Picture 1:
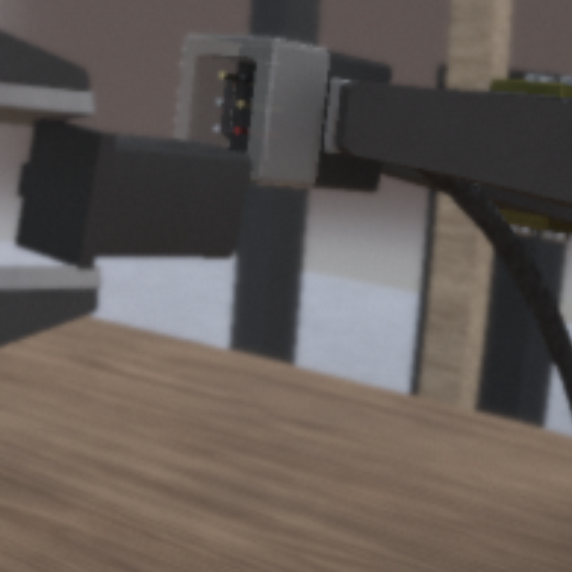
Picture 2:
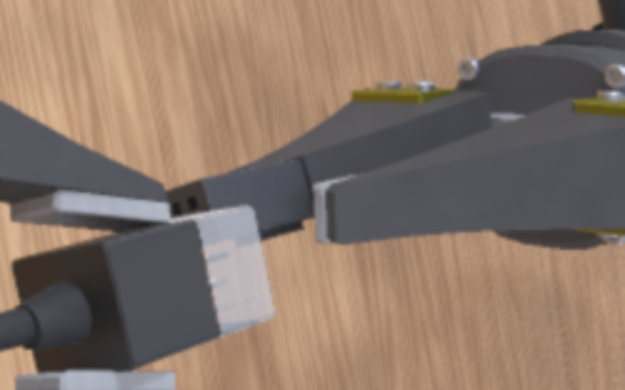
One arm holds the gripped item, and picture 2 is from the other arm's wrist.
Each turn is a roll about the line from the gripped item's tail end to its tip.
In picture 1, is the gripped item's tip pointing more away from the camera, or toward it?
away
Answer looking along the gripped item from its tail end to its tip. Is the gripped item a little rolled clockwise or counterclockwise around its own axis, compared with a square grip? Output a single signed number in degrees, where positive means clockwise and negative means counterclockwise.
17
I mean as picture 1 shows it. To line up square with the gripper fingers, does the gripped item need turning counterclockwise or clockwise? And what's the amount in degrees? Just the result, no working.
counterclockwise, 17°
